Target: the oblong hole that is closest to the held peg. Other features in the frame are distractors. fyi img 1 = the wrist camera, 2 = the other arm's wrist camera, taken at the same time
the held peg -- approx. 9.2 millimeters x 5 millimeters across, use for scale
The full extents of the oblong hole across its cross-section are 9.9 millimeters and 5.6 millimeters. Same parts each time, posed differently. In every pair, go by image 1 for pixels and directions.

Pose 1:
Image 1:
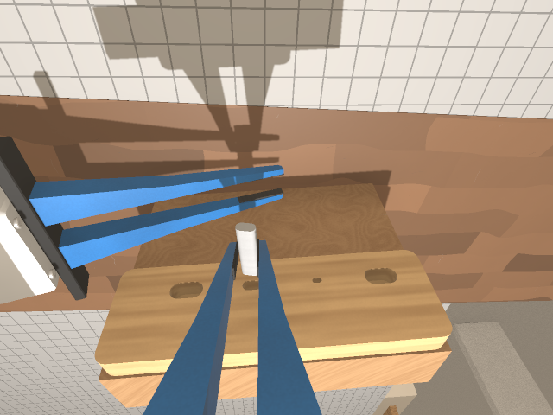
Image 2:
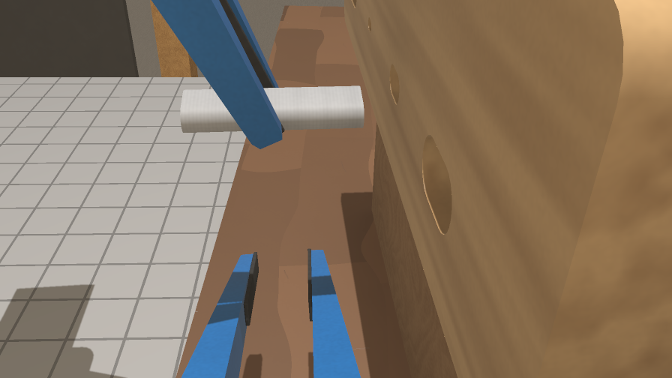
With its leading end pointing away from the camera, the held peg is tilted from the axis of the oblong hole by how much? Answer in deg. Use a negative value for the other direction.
0
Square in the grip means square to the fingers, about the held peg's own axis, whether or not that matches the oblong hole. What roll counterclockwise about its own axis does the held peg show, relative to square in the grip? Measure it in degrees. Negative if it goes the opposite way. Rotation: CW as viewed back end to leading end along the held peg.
-12
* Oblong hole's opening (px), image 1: [252, 285]
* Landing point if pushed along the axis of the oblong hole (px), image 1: [251, 278]

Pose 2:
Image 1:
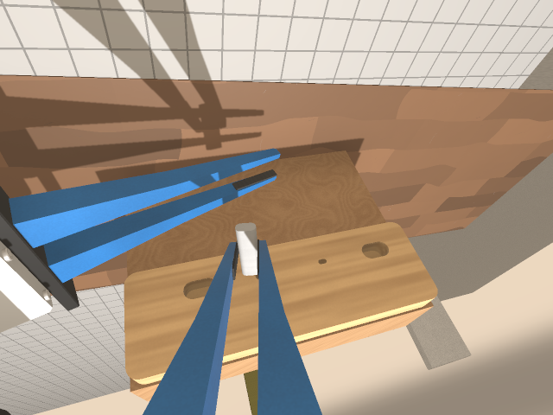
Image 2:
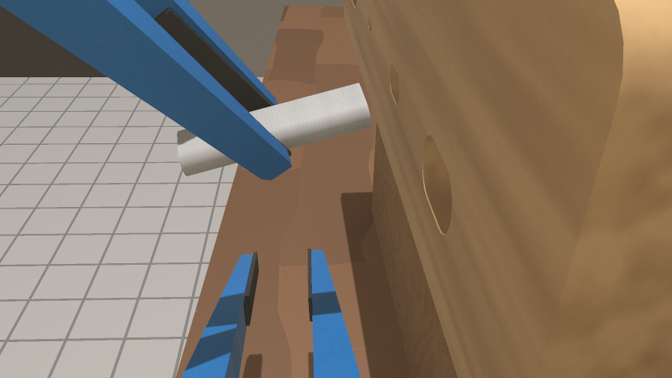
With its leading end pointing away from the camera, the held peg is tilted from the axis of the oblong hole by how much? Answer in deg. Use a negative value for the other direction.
-11
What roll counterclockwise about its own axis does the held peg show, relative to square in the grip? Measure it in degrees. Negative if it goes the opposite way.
0
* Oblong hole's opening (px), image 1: [264, 274]
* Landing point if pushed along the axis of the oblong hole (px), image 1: [250, 276]

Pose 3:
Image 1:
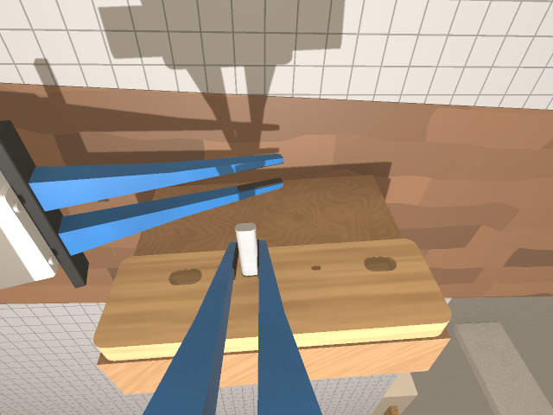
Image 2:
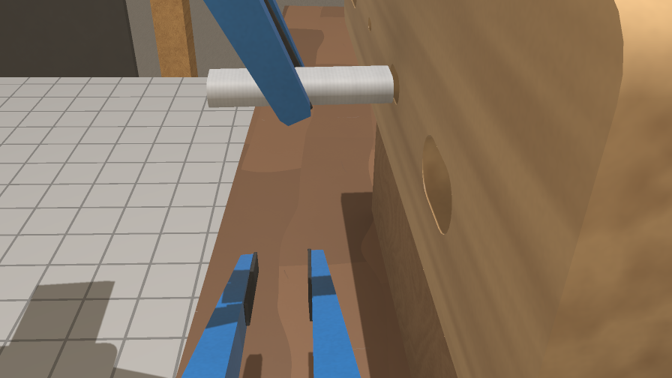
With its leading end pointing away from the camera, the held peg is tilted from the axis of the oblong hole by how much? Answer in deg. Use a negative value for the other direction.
0
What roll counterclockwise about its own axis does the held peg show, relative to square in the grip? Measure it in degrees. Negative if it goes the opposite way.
0
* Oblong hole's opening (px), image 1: [251, 272]
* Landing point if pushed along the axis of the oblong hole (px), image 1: [251, 272]

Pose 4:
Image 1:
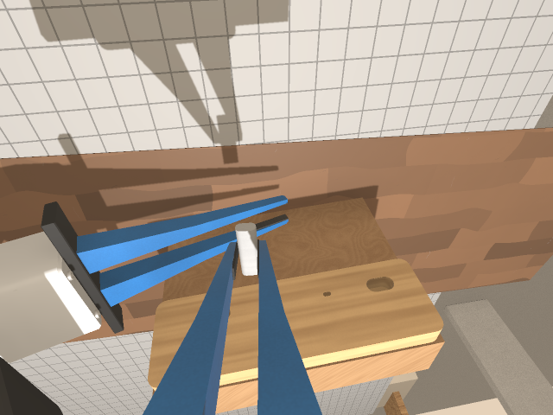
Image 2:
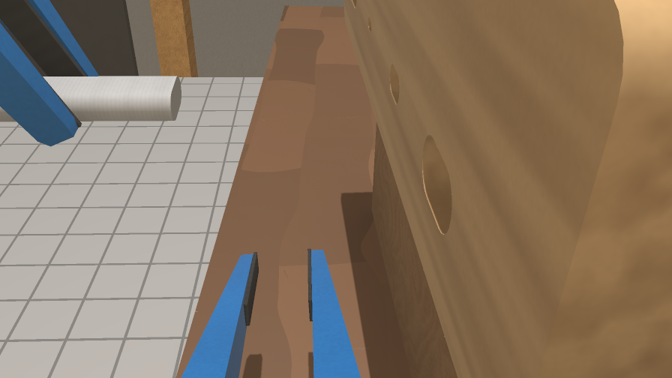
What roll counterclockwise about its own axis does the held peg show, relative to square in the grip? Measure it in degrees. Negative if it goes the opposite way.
0
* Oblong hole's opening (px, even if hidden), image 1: [272, 304]
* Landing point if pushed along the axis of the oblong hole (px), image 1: [258, 309]

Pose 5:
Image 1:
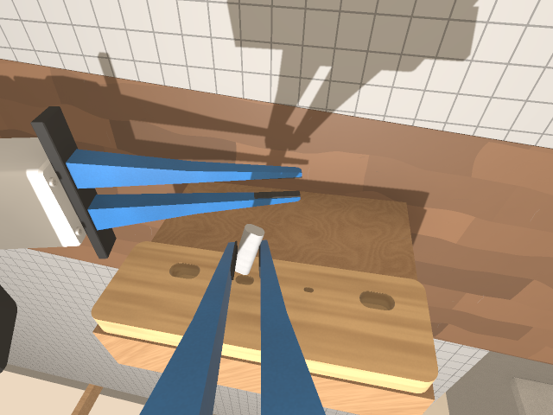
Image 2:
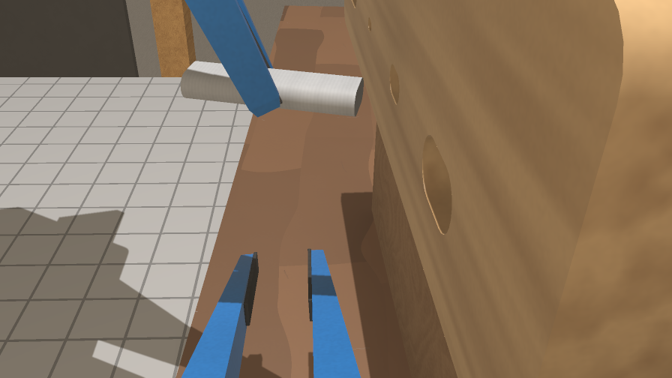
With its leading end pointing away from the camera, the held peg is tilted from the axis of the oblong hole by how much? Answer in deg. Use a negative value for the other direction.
7
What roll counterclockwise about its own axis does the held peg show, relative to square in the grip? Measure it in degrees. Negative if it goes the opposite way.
-19
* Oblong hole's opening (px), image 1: [244, 279]
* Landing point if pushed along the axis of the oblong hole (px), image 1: [242, 276]
